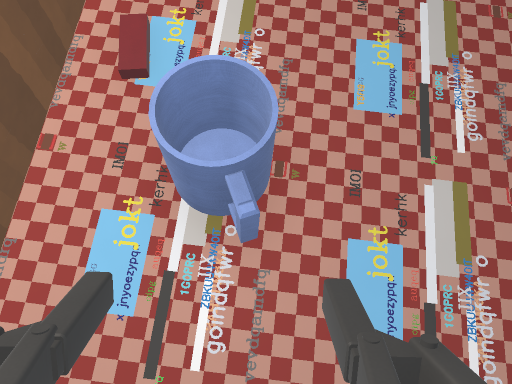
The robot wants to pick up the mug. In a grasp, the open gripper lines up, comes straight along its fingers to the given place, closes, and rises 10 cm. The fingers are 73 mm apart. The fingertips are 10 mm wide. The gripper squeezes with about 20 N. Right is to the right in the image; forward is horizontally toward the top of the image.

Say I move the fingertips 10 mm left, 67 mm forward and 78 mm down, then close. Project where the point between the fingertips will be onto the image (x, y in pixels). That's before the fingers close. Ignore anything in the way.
(212, 192)

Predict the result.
It's held firmly, and lifts cleanly.

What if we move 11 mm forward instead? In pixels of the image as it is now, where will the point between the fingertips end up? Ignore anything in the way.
(219, 261)

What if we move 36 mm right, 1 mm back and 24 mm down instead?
(310, 301)
